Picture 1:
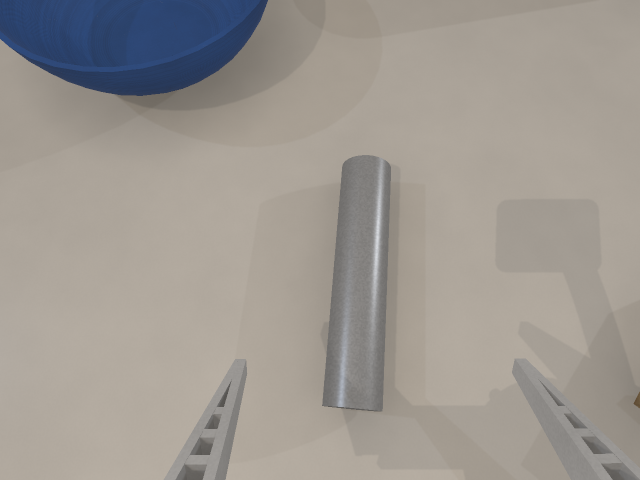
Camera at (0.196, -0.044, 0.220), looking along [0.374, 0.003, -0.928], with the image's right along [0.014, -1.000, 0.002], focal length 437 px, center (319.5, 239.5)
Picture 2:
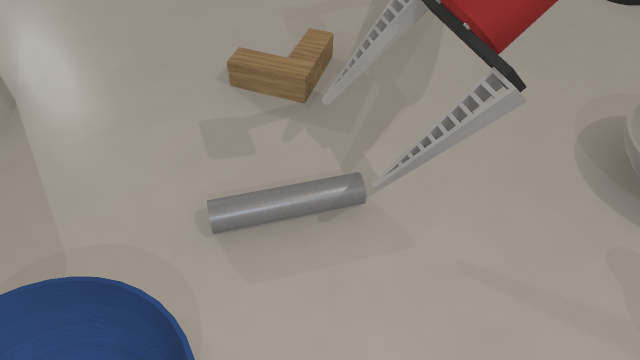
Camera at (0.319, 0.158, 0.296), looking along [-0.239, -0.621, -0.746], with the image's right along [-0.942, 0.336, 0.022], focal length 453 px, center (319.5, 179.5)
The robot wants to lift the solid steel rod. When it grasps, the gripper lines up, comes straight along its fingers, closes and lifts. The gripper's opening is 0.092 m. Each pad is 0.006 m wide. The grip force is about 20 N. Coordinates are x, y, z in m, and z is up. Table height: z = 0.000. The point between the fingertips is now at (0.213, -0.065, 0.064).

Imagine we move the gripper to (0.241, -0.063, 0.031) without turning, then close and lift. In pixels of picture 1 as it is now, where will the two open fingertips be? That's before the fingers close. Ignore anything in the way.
(258, 306) and (467, 306)

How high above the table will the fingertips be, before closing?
0.031 m

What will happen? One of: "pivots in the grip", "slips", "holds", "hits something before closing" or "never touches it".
never touches it
